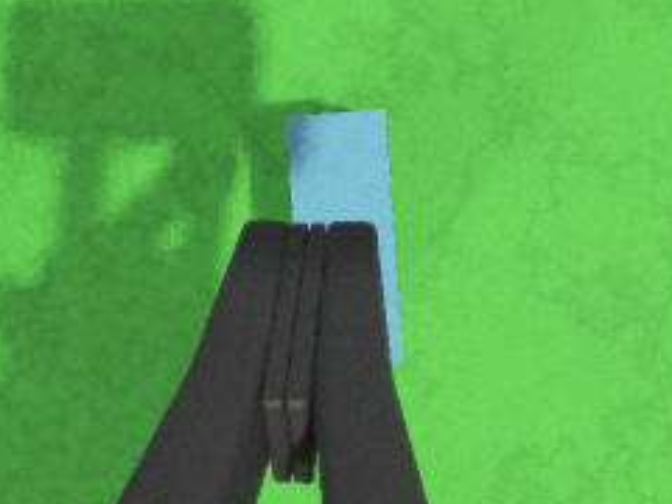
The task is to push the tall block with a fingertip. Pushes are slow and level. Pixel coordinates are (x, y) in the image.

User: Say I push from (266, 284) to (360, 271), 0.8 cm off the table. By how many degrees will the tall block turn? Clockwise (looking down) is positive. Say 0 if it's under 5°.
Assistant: -28
